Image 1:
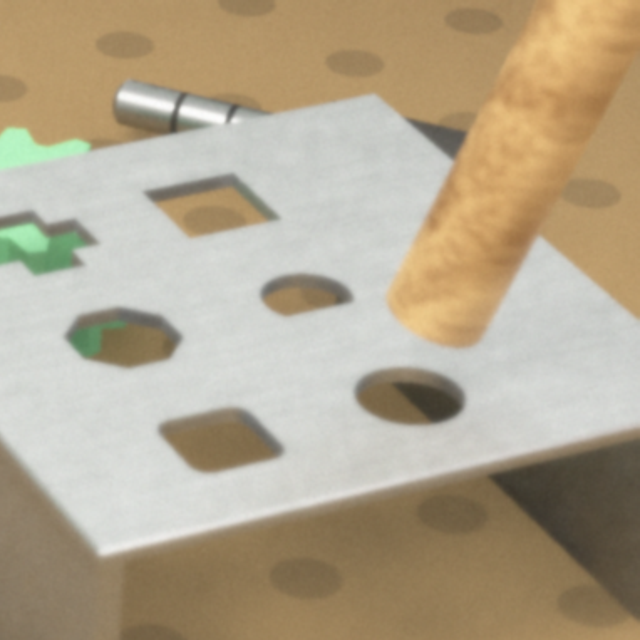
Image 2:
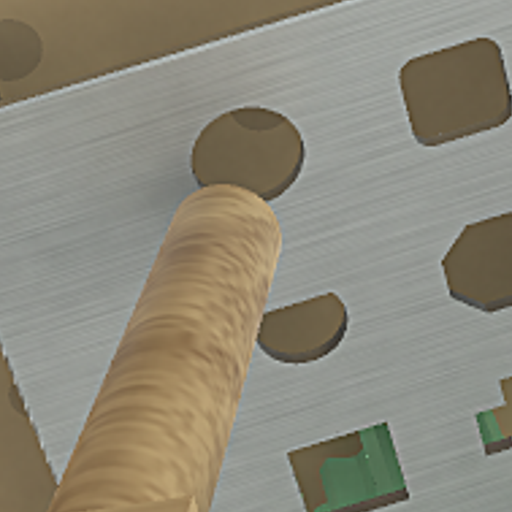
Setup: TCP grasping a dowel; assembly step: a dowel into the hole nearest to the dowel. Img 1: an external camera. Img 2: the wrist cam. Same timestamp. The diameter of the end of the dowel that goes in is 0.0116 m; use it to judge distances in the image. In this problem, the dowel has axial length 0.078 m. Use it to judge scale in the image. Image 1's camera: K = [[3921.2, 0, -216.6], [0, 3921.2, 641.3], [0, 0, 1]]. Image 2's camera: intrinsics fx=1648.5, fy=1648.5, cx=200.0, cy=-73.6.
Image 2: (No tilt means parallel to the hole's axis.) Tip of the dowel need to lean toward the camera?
Yes

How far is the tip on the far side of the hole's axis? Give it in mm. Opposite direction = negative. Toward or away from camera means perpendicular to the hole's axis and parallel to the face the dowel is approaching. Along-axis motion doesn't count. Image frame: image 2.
4.0

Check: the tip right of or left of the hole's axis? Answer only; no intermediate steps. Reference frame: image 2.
Left

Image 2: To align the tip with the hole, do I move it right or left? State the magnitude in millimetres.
Right, 4.3 mm

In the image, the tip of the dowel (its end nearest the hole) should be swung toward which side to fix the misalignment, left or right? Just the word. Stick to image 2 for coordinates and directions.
left

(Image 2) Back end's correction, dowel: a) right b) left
a
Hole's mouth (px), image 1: (409, 396)
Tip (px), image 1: (435, 313)
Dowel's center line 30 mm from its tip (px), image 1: (551, 94)
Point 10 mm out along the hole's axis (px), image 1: (419, 317)
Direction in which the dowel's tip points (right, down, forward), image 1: [-0.30, 0.72, 0.63]
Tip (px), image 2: (226, 236)
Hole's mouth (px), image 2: (247, 157)
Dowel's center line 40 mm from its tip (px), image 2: (151, 451)
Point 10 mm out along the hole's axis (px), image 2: (262, 208)
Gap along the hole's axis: 7.4 mm
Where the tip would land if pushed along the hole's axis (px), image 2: (216, 198)
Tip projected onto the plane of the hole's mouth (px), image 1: (428, 371)
